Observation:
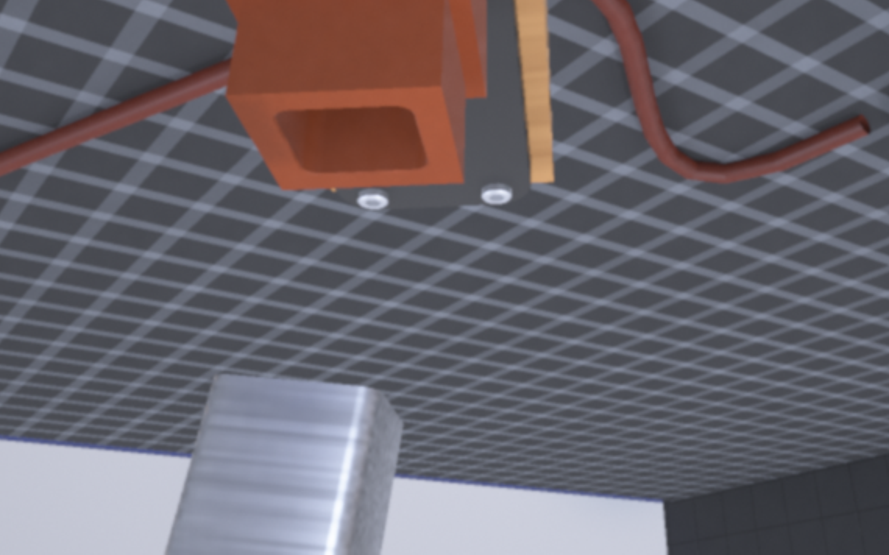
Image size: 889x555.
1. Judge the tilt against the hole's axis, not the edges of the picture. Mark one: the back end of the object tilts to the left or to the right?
left
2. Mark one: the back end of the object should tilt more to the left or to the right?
right
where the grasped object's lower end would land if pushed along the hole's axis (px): (342, 110)
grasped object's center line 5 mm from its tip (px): (297, 476)
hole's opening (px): (354, 142)
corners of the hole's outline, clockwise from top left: (270, 112), (411, 106), (429, 170), (304, 175)
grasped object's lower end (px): (313, 402)
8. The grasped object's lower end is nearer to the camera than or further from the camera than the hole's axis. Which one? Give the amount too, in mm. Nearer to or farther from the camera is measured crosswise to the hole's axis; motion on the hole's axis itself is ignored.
nearer, 6 mm
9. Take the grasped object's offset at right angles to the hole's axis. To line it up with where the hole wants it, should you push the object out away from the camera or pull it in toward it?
Push out
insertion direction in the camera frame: [-0.04, -0.84, 0.54]
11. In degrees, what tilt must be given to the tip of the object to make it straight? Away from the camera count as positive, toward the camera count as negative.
+2°
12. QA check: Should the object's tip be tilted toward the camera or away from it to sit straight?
The tip should be tilted 2° away from the camera.
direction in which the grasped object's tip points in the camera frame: [0.09, -0.84, 0.53]
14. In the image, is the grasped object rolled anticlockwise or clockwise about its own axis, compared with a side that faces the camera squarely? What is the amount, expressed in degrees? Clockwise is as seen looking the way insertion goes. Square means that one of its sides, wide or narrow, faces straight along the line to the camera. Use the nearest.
anticlockwise, 16°
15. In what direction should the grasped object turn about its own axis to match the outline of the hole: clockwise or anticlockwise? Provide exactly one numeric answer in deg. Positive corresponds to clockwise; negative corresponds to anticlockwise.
0
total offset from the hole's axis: 6 mm
